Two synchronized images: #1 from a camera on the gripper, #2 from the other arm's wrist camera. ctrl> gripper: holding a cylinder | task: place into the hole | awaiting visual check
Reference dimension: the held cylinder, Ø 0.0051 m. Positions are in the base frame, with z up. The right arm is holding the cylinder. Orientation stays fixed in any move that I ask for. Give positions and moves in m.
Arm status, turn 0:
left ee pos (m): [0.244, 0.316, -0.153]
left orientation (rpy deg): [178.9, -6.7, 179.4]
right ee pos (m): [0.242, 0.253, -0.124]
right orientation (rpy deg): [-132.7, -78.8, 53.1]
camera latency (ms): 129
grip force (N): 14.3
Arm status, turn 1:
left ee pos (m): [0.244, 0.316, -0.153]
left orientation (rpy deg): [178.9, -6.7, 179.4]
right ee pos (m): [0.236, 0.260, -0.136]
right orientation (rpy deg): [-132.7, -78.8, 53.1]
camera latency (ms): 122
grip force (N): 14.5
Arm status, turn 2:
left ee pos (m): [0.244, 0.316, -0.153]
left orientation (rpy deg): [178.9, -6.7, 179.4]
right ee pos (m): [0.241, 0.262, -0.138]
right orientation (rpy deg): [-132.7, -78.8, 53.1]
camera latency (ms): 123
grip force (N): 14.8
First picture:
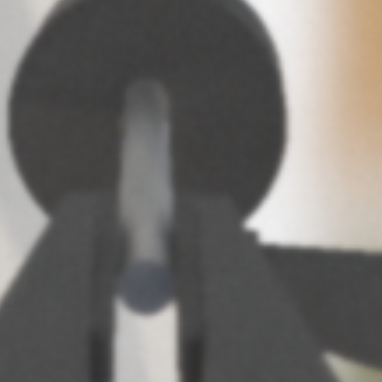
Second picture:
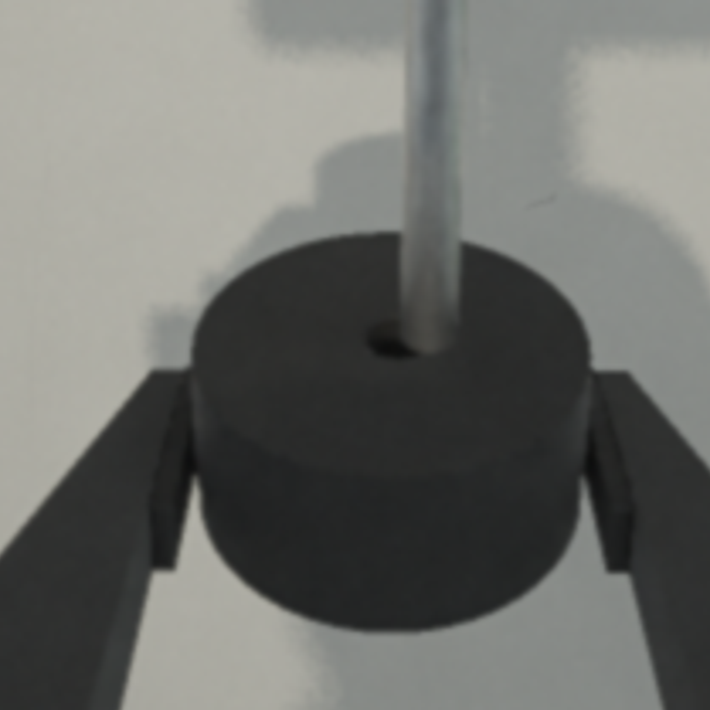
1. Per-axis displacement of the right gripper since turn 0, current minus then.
[-0.001, 0.009, -0.014]
